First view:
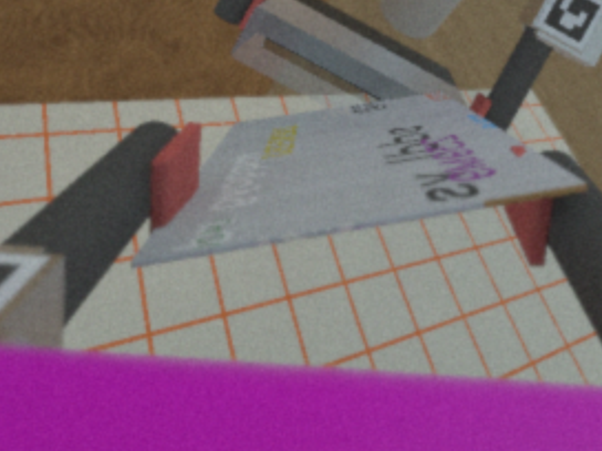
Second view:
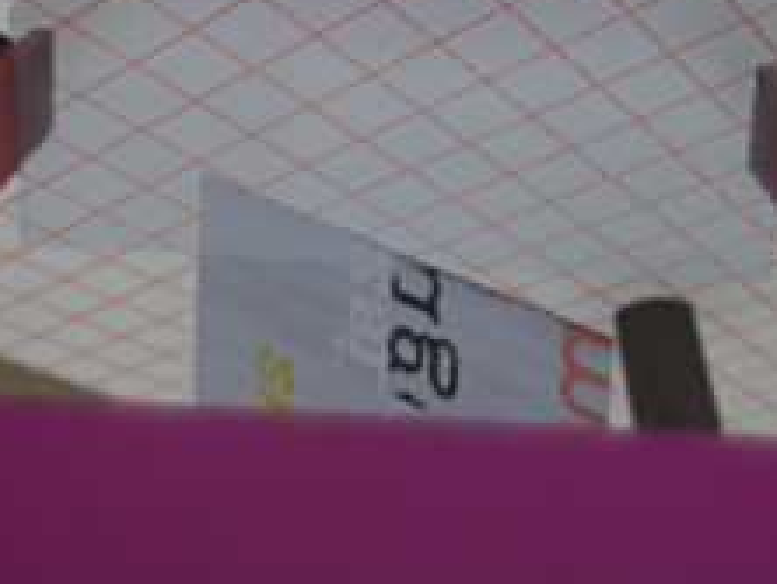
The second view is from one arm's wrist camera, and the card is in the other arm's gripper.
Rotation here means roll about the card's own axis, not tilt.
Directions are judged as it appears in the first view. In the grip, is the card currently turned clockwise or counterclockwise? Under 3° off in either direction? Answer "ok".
Counterclockwise
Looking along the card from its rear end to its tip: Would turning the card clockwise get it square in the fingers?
Yes
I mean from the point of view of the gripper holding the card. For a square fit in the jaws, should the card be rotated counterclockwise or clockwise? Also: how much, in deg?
Clockwise, 12°
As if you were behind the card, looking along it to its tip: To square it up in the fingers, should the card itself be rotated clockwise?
Yes
